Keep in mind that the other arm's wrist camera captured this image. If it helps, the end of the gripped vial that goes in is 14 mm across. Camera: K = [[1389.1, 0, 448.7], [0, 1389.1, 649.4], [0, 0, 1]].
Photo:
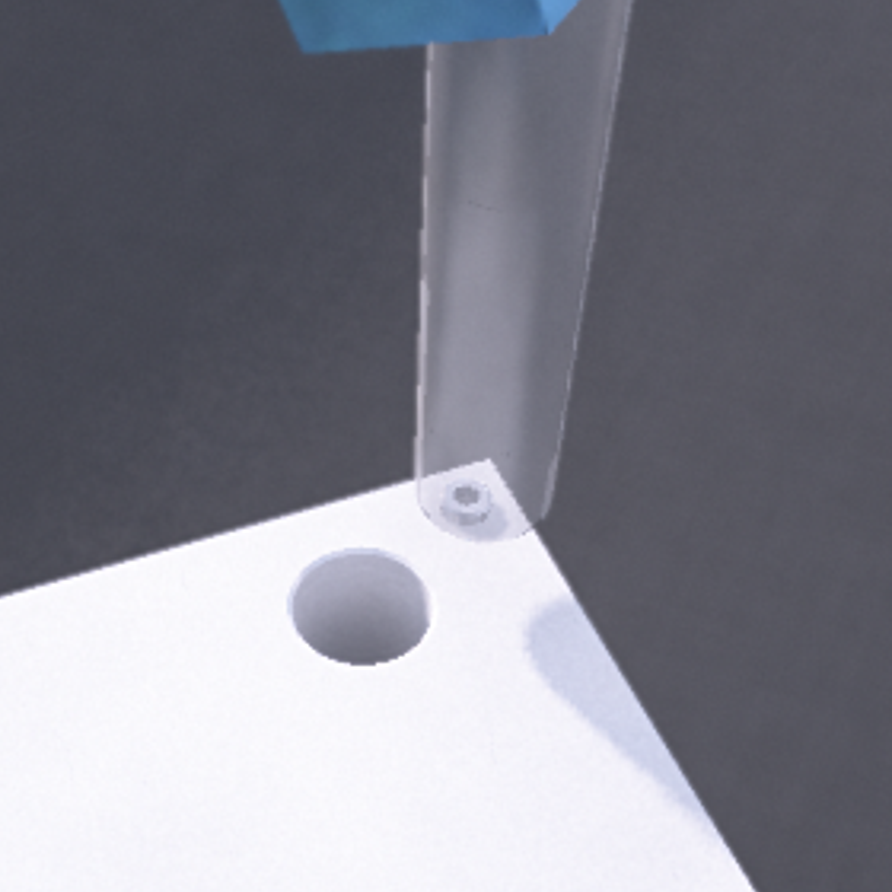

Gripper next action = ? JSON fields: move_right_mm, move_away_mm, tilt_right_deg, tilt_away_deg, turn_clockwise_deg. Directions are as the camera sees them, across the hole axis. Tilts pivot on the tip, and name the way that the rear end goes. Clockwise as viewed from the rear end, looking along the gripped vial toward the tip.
{"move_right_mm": -11.5, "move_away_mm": -8.6, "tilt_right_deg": 1, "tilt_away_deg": 3, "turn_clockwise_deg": 0}

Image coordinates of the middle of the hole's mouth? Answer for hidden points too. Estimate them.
(362, 605)

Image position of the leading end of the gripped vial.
(483, 494)

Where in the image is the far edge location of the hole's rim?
(368, 550)

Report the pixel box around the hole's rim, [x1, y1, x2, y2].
[291, 550, 433, 663]

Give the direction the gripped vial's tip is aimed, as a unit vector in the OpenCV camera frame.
[-0.04, 0.55, 0.84]

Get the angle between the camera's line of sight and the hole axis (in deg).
37.5

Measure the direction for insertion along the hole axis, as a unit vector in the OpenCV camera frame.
[-0.06, 0.58, 0.81]

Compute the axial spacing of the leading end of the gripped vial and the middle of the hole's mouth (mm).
8.9

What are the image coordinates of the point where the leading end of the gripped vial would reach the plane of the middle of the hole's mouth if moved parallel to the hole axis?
(476, 549)

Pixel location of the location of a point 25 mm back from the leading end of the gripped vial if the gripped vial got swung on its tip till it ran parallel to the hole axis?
(506, 301)

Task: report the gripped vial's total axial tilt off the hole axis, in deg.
2.8
